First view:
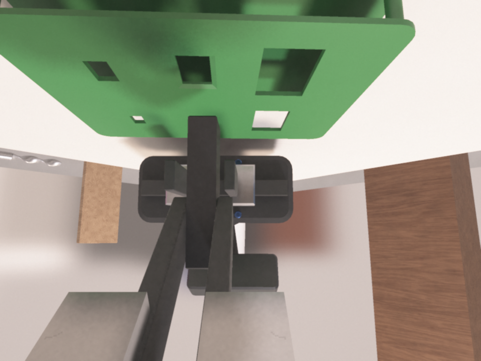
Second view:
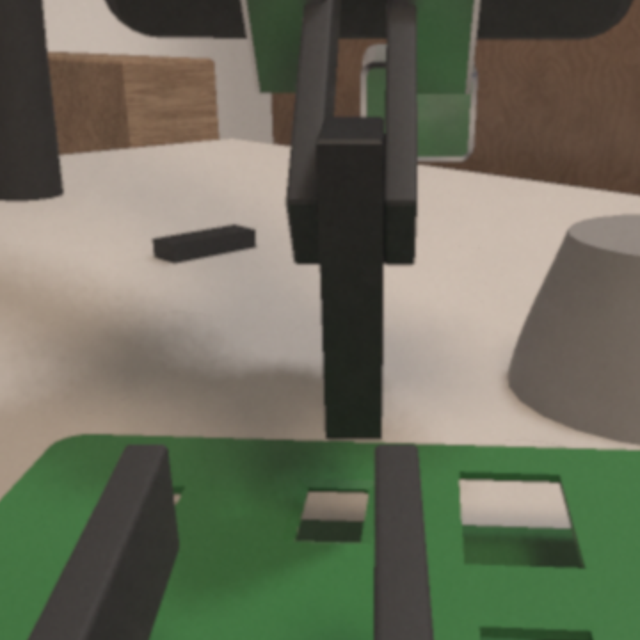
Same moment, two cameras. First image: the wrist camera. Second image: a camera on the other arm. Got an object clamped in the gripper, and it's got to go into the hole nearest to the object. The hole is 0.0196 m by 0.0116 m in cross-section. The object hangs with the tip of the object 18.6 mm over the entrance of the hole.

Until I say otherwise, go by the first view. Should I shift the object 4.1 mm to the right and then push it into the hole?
No. That move goes the wrong way. Tilt the object's tail end 5.7 degrees toward the viewer, pivoting on its tip. Twist it 2.3 degrees clockwise, as seen from its tail end. Move the object 4.1 mm to the left. Then slide it straight in.
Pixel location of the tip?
(205, 122)
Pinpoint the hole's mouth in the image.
(194, 73)
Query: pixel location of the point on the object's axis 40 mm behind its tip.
(203, 237)
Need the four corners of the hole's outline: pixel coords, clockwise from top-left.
(174, 58), (209, 58), (212, 86), (182, 86)
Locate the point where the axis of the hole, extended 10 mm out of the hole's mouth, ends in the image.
(194, 99)
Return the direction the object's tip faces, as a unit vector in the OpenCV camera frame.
[0.00, -1.00, 0.08]
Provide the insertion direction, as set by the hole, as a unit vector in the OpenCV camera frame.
[0.00, -0.98, 0.18]
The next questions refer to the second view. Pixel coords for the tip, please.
(355, 415)
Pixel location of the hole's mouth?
(333, 509)
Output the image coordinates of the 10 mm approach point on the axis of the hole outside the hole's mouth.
(332, 459)
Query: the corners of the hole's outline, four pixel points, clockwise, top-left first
(308, 482), (368, 484), (361, 538), (293, 536)
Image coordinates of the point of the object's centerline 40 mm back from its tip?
(352, 188)
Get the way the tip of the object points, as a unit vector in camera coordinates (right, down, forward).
[0.00, 0.88, 0.47]
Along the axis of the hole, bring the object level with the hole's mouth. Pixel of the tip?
(356, 509)
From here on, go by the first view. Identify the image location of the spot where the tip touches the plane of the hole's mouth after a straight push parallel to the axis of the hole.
(206, 73)
